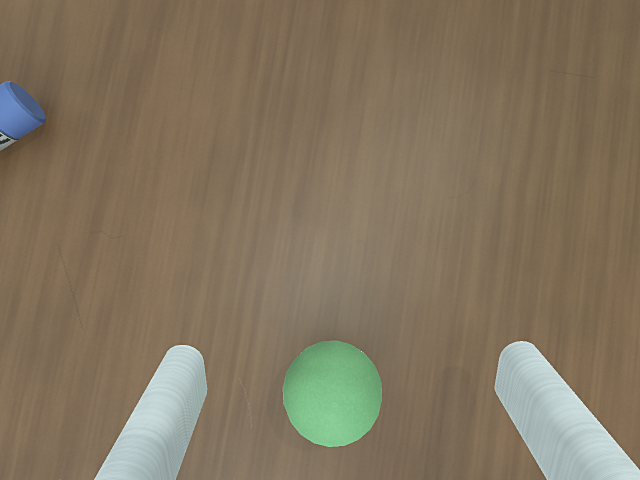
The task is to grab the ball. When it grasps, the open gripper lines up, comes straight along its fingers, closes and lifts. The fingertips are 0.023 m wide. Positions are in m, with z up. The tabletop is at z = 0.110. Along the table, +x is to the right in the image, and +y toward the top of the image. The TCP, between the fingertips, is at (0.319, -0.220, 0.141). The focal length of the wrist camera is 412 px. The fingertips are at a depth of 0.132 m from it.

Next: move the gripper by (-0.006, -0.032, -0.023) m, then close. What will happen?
It slips out as the fingers close.
